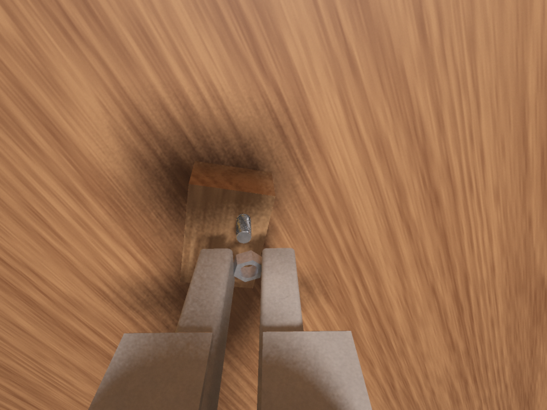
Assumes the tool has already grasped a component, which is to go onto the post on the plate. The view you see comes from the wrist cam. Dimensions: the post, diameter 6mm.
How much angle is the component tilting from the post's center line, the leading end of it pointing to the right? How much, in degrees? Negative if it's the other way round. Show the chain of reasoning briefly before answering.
Leading end at (247, 260)
10 mm back along its center line: (250, 282)
If it were straight, that would be at (247, 280)
The difference has a component of 2.6 px to the right
At about 3.0 px/mm, that's 2.6 / 3.0 = 0.9 mm
Its tail end leans asin(0.9 / 10) = 5° that way, so its leading end points to the left
Answer: -5

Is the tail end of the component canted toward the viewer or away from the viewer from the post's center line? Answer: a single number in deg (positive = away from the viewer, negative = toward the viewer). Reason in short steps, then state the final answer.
Leading end at (247, 260)
10 mm back along its center line: (250, 282)
If it were straight, that would be at (247, 280)
The difference has a component of 1.8 px away from the viewer
At about 2.17 px/mm, that's 1.8 / 2.17 = 0.8 mm
Its tail end leans asin(0.8 / 10) = 5° that way, so its leading end points toward the viewer
Answer: 5

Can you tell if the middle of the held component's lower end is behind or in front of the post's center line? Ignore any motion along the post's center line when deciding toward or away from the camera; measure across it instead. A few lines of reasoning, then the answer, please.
Leading end at (247, 260), post at (243, 237)
Gap along the axis ≈ 10.8 mm
Pushed straight on, it lands at (246, 242)
Its miss has a component of 4.4 px away from the viewer
Scale that way ≈ 2.07 px/mm
Offset = 4.4 / 2.07 = 2.1 mm
Answer: Behind

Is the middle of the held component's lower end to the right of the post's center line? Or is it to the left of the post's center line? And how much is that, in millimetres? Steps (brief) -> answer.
Leading end at (247, 260), post at (243, 237)
Gap along the axis ≈ 10.8 mm
Pushed straight on, it lands at (246, 242)
Its miss has a component of 2.9 px to the right
Scale that way ≈ 2.62 px/mm
Offset = 2.9 / 2.62 = 1.1 mm
Answer: Right, 1.1 mm
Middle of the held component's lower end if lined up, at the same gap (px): (244, 256)
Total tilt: 7°
